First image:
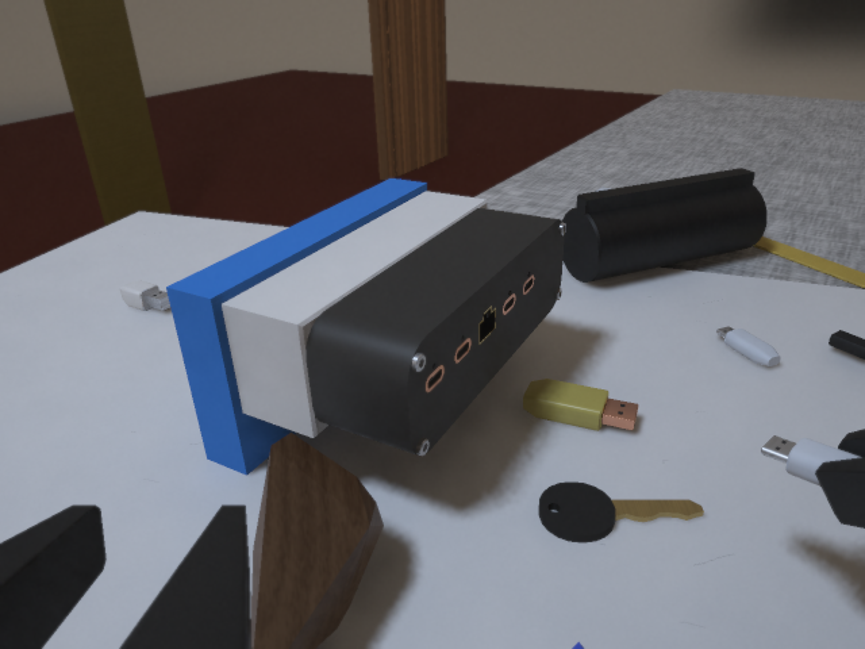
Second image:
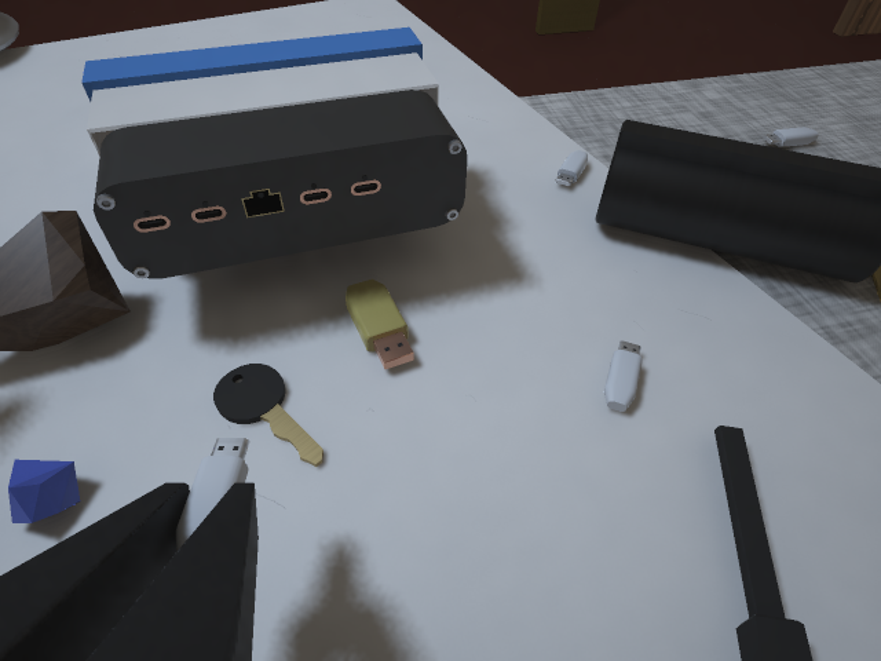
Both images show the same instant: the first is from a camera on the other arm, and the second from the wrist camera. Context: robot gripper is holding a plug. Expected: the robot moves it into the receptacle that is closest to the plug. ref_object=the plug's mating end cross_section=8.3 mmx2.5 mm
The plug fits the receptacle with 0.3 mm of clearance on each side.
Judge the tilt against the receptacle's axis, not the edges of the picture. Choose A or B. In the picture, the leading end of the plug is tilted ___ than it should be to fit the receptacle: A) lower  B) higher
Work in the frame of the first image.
B
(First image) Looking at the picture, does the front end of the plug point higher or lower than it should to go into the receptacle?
higher
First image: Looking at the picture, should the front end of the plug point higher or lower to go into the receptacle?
lower
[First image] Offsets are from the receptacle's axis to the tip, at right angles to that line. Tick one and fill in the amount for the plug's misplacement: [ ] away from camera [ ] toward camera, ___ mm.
Away from camera, 2 mm
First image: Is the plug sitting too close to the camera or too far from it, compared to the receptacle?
Too far
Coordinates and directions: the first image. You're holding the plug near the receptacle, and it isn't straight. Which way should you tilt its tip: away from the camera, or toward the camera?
toward
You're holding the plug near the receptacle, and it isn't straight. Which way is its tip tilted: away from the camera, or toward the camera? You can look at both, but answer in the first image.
away
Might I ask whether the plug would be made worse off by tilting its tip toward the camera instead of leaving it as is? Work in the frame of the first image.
No
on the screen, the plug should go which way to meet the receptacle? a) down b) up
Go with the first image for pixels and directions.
b
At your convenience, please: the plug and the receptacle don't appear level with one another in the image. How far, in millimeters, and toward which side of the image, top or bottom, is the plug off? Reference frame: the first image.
Toward the bottom, 4 mm
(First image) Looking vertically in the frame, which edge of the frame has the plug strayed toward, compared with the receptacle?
The bottom edge
